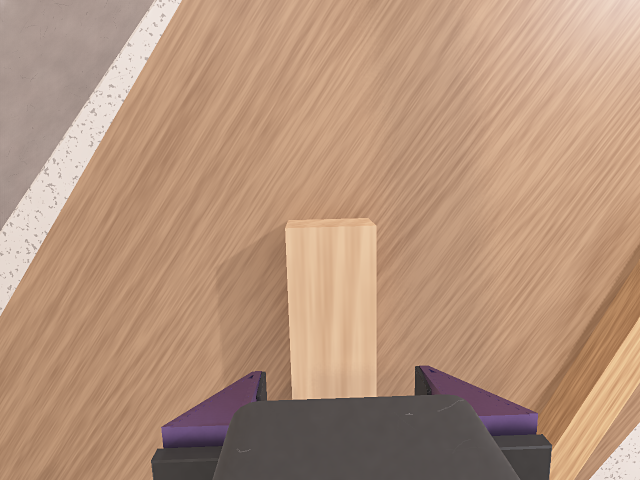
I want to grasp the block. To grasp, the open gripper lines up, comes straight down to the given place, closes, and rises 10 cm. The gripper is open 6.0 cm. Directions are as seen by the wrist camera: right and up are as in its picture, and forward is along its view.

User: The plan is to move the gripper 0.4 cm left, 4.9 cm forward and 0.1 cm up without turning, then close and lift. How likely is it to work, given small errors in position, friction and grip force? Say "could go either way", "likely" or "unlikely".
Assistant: could go either way

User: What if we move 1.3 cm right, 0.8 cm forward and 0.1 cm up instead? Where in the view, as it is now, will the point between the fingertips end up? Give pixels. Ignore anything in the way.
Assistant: [371, 380]

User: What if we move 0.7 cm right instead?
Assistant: [357, 387]

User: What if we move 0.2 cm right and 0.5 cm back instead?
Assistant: [347, 392]

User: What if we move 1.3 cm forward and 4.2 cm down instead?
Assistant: [339, 473]

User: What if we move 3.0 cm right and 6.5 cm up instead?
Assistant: [415, 227]

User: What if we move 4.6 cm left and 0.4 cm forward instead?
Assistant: [230, 384]
